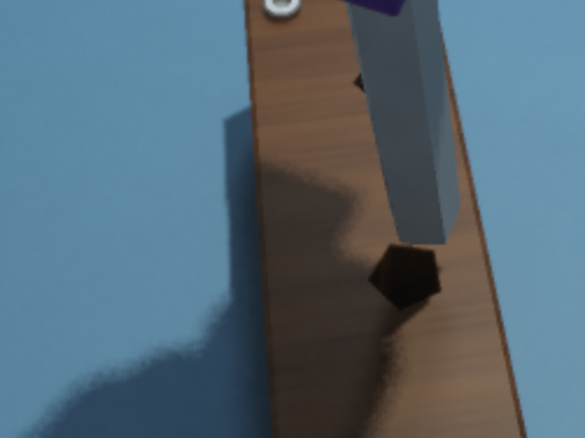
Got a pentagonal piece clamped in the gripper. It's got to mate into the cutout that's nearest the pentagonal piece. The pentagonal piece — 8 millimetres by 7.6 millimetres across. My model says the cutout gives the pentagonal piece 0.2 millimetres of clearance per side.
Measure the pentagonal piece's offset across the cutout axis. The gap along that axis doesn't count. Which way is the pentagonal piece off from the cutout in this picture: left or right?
right

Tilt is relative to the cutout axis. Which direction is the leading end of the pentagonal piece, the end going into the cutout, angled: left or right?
right

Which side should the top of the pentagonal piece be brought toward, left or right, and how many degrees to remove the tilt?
Right, 5°

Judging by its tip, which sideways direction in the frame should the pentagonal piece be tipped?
Left

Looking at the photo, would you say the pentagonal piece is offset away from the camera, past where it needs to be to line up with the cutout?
Yes

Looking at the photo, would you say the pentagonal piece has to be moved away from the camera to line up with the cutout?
No
